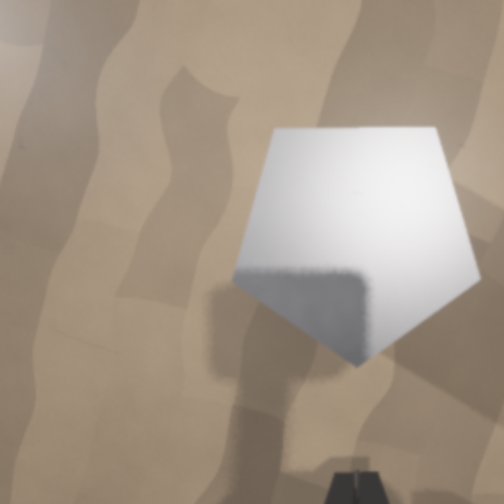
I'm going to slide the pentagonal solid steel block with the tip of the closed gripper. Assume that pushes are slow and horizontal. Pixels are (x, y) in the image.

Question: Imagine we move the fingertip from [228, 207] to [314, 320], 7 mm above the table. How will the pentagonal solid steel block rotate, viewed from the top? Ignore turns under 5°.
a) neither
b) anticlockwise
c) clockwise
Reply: b
